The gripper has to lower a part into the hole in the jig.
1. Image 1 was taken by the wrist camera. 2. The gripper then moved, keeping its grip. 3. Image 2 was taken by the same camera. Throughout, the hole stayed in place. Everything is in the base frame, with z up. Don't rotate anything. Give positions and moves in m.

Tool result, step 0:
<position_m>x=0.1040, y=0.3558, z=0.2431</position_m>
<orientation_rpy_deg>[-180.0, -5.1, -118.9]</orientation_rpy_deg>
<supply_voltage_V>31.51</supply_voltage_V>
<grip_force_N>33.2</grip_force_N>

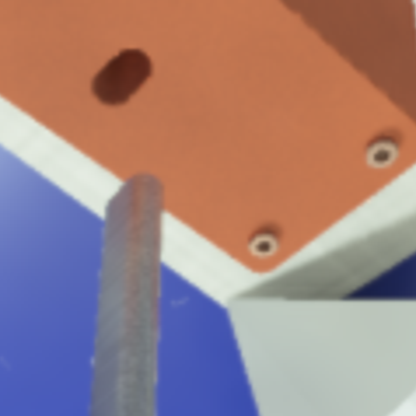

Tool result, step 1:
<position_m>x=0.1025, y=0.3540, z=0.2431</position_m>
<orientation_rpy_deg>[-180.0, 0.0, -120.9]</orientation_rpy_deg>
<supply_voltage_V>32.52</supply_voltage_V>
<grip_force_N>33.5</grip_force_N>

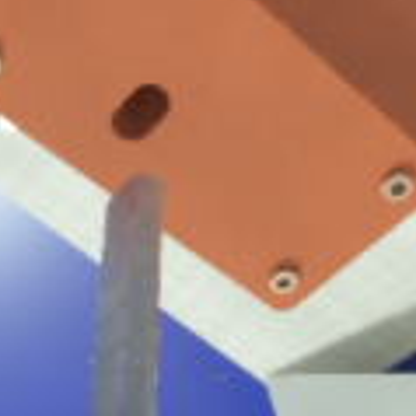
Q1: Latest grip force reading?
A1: 33.5 N
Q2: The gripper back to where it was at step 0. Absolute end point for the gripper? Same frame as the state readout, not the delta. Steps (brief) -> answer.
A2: Now at x=0.1025, y=0.3540, z=0.2431
Move by x=0.0015, y=0.0018, z=0.0000
x: 0.1025 + 0.0015 = 0.1040
y: 0.3540 + 0.0018 = 0.3558
z: 0.2431 + 0.0000 = 0.2431
Answer: x=0.1040, y=0.3558, z=0.2431
